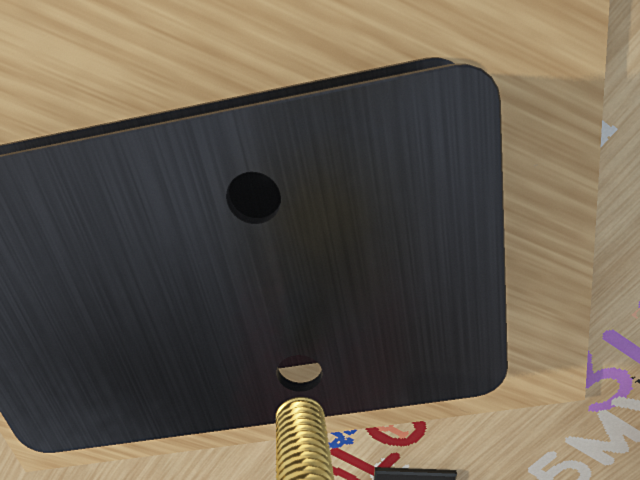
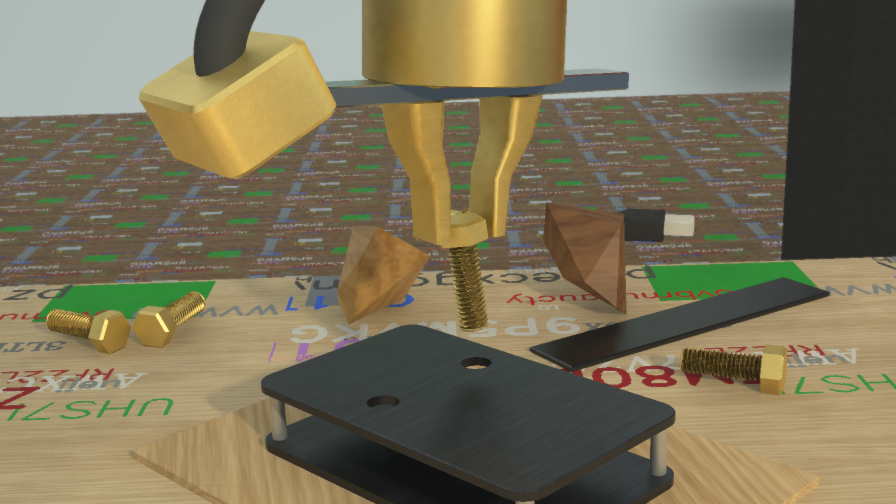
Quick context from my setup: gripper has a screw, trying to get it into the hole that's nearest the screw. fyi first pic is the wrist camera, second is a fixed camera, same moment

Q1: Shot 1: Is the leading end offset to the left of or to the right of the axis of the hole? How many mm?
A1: Right, 1 mm
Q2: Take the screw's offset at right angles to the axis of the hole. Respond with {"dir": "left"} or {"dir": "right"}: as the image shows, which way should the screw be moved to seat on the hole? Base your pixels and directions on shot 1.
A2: {"dir": "left"}
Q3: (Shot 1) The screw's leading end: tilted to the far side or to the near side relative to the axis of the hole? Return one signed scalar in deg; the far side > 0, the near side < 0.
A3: 4
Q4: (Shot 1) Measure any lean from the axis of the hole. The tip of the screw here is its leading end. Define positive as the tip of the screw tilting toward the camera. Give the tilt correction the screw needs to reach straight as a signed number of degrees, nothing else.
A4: 4
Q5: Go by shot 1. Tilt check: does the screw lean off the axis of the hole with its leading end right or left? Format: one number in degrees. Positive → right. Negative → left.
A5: -5
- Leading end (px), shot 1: (300, 415)
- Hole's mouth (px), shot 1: (299, 373)
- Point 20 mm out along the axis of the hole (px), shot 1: (294, 445)
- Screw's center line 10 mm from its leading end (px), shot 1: (303, 453)
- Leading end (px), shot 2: (474, 326)
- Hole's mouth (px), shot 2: (476, 362)
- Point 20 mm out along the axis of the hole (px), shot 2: (474, 306)
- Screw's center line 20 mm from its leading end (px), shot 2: (465, 269)
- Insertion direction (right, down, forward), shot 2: [0.03, 0.96, 0.29]
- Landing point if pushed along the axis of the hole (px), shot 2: (475, 362)
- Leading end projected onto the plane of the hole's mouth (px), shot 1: (302, 374)
